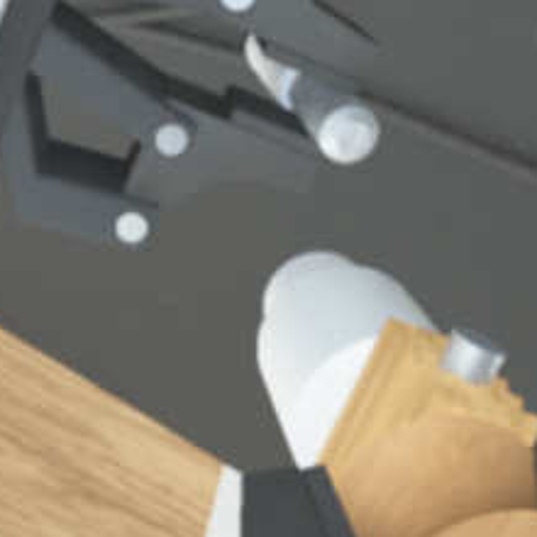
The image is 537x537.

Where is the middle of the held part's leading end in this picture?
(316, 300)

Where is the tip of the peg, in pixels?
(352, 138)

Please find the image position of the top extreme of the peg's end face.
(354, 121)

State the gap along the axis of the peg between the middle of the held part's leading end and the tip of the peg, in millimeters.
11.9 mm

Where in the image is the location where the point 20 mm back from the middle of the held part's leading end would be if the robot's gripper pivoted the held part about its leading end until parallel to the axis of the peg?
(360, 384)

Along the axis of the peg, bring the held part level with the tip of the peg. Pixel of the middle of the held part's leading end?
(295, 261)

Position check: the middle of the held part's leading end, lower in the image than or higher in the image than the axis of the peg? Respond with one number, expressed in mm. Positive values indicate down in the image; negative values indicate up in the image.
18.9

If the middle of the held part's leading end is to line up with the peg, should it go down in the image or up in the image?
up

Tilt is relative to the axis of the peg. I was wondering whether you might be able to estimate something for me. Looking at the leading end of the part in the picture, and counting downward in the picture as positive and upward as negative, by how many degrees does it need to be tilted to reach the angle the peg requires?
-6°

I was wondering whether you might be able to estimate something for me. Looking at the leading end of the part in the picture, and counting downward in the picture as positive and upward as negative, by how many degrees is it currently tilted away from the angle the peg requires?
+6°
